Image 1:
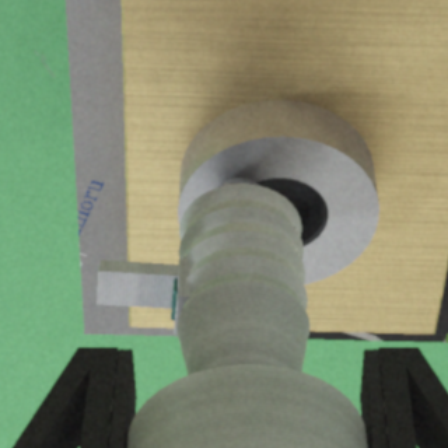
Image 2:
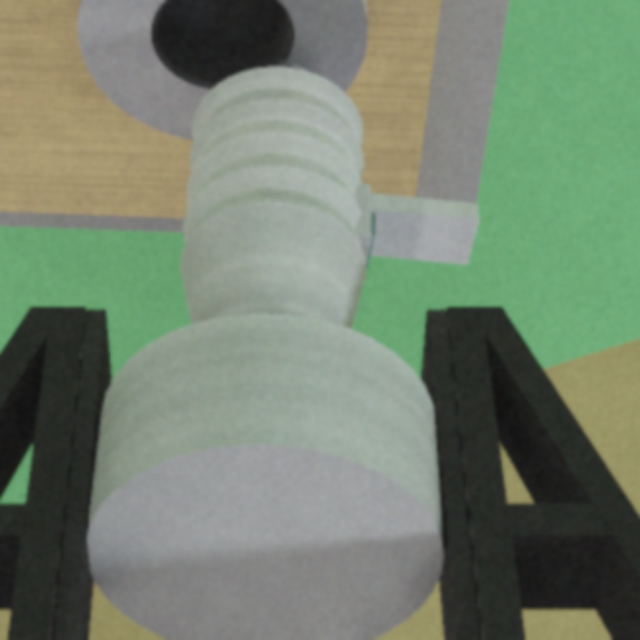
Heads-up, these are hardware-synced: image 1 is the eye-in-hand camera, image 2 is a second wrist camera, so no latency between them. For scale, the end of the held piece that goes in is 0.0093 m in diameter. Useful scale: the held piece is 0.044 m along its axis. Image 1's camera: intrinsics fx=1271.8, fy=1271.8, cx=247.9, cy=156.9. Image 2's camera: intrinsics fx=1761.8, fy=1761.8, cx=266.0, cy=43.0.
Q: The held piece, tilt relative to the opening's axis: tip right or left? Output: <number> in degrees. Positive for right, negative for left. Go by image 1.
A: -1
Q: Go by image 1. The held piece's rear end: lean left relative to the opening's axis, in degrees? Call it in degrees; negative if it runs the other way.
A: -1
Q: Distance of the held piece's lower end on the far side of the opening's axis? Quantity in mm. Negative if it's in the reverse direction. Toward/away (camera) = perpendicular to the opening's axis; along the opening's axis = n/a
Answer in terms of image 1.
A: -4.1
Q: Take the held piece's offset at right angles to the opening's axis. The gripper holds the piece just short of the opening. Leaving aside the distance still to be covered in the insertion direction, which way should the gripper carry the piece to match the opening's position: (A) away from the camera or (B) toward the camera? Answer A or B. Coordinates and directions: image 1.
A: A
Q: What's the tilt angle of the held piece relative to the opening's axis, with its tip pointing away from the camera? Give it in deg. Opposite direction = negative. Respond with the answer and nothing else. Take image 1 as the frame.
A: 0
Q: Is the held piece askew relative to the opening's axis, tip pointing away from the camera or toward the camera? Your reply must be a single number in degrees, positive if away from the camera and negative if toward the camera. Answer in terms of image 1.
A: 0
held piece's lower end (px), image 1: [239, 195]
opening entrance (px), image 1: [278, 216]
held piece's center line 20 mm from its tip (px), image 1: [243, 328]
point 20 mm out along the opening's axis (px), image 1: [283, 347]
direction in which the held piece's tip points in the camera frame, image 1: [-0.03, -0.63, 0.78]
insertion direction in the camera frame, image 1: [-0.01, -0.63, 0.78]
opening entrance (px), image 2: [222, 35]
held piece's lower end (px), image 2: [278, 85]
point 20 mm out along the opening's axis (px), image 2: [215, 214]
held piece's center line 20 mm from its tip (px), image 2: [273, 267]
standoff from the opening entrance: 1.2 mm
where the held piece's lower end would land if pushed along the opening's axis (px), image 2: [278, 75]
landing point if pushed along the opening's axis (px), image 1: [239, 188]
